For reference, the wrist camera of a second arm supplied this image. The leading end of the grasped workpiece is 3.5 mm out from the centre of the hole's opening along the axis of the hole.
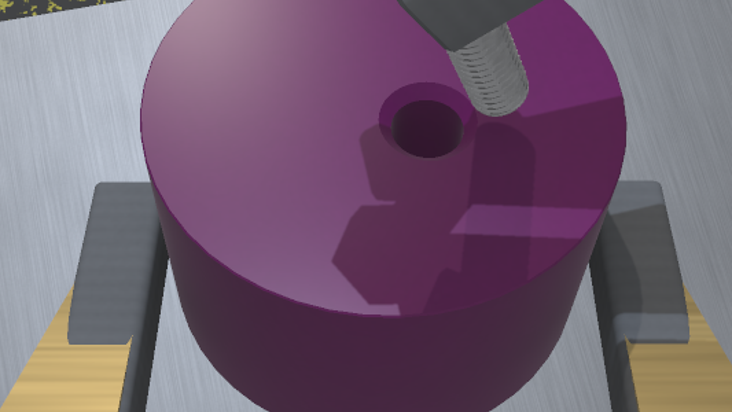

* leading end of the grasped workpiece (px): (500, 91)
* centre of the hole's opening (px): (428, 120)
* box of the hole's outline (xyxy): [391, 91, 464, 150]
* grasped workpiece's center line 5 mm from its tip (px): (488, 64)
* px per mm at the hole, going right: 10.0
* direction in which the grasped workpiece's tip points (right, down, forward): [0.32, 0.37, 0.87]
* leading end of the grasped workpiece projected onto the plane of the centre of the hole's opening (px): (495, 114)
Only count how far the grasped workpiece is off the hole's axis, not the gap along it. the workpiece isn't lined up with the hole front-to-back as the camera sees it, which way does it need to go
forward, toward the camera
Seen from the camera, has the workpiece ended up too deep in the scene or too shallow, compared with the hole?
Too deep
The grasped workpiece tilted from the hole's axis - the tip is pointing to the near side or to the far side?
far side
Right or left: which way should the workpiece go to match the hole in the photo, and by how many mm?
Left, 7 mm
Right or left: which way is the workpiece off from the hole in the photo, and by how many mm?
Right, 7 mm
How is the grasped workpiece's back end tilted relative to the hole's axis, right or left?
left
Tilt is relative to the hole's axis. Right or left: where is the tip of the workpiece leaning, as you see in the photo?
right
